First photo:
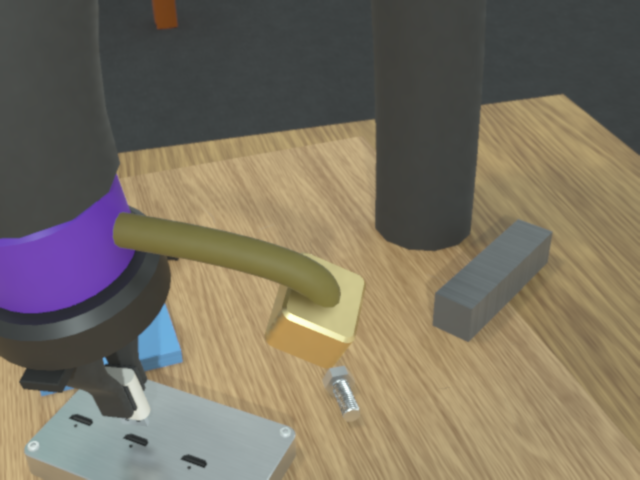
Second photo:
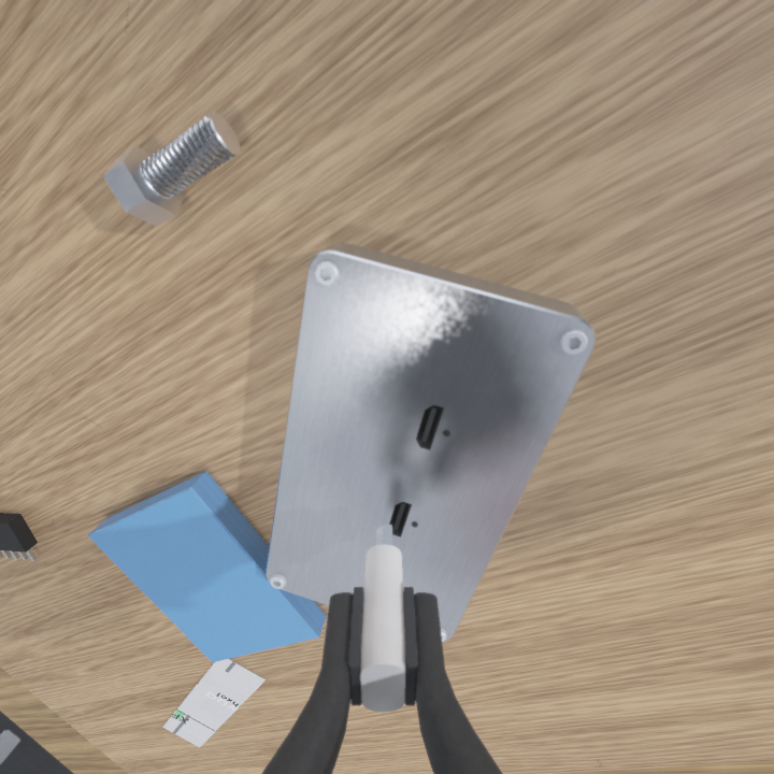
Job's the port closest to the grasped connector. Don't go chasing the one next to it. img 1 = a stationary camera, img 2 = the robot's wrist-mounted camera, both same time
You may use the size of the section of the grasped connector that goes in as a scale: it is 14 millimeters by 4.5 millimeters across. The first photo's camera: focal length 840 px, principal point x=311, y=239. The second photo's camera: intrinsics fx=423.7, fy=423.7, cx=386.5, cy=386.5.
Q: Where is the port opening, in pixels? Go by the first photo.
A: x=136, y=439
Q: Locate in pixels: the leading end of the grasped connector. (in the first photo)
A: x=136, y=421
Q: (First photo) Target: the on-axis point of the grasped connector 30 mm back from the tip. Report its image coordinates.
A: x=120, y=386
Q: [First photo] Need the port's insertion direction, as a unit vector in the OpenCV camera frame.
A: [0.02, 0.83, 0.56]
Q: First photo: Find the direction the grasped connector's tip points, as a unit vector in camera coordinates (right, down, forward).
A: [0.12, 0.72, 0.69]
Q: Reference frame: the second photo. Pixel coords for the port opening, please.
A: x=398, y=518
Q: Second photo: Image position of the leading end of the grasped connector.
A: x=384, y=541
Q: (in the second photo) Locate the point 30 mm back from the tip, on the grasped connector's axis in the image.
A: x=383, y=645
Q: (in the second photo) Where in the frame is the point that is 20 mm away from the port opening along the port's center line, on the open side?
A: x=386, y=570
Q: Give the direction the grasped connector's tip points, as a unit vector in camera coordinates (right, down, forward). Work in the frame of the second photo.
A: [0.00, -0.49, 0.87]
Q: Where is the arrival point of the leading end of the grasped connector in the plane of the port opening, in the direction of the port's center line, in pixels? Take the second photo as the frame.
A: x=390, y=517
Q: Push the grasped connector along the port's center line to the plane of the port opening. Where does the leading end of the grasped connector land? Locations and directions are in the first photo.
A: x=139, y=435
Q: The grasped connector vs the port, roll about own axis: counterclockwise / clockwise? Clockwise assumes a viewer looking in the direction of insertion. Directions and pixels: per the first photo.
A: counterclockwise
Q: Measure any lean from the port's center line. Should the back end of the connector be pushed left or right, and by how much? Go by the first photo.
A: Right, 9°
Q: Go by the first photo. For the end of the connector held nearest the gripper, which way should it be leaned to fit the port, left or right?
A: right
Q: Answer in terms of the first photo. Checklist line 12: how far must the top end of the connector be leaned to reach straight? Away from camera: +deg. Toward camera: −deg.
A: 8°
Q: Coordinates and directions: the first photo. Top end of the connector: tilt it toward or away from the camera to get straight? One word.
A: away
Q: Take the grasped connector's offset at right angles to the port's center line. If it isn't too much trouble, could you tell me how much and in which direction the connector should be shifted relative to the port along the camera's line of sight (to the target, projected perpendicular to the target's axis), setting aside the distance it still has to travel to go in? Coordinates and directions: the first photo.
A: 2.2 mm toward the camera
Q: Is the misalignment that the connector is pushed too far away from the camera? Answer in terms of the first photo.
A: Yes
